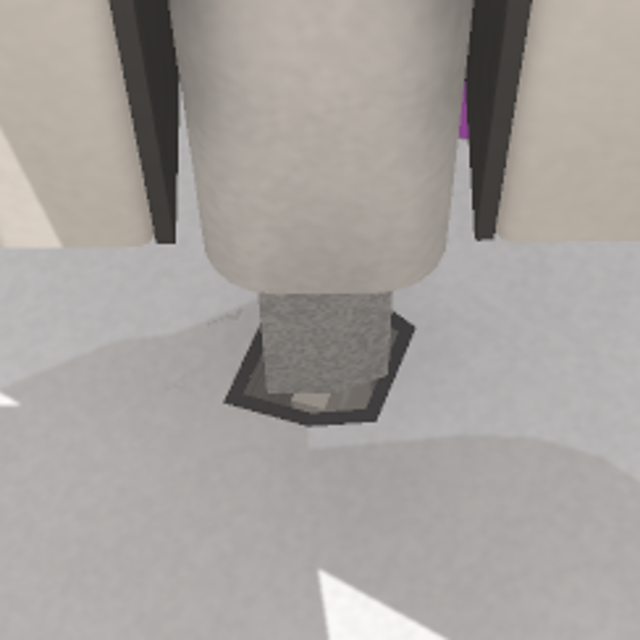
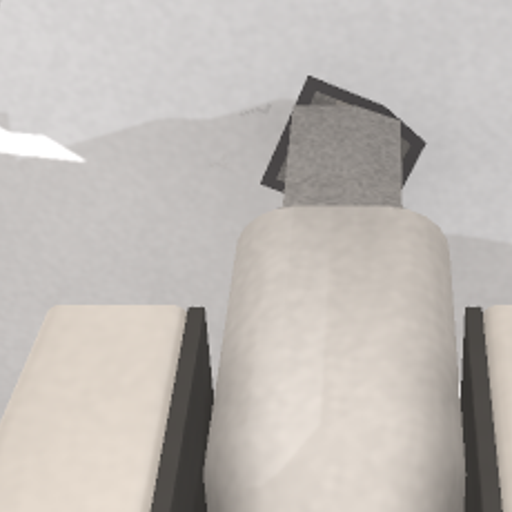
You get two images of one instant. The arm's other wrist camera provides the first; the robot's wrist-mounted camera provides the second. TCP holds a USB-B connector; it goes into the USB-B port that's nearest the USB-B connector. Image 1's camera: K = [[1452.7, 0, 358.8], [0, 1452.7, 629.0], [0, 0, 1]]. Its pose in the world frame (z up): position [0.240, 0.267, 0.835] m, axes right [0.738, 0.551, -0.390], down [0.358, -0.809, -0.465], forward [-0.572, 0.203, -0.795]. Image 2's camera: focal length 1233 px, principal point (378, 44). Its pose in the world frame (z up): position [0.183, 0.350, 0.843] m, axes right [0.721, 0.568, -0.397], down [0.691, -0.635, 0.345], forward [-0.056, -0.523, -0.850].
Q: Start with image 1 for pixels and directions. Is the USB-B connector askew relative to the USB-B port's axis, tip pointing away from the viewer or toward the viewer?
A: Away
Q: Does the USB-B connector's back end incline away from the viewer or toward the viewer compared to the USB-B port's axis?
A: Toward
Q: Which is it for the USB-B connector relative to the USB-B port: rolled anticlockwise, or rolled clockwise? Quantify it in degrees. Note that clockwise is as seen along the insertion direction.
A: Anticlockwise, 22°
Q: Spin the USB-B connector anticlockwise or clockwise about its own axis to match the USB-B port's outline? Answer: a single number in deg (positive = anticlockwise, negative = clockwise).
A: -22
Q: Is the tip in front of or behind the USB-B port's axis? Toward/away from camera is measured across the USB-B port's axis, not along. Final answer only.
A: Behind
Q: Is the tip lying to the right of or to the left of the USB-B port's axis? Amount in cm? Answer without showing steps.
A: Right, 0.03 cm
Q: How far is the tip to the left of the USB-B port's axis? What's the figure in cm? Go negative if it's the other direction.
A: -0.03
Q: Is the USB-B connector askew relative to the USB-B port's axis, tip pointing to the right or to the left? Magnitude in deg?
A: Left, 6°
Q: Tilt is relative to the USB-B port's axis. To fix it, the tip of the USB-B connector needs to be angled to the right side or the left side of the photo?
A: It needs to be angled to the right side.
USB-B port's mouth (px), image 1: (324, 354)
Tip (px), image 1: (327, 338)
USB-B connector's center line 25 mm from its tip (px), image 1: (322, 34)
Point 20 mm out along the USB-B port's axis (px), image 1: (276, 123)
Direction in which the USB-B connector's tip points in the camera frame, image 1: [-0.01, 0.36, 0.93]
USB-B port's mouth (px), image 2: (345, 155)
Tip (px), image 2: (347, 151)
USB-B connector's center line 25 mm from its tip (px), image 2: (337, 437)
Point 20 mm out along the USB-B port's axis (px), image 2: (299, 356)
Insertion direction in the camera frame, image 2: [0.11, -0.49, 0.86]
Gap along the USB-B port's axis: 0.06 cm
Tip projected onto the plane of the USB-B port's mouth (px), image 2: (348, 146)
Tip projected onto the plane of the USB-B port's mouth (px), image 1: (328, 343)
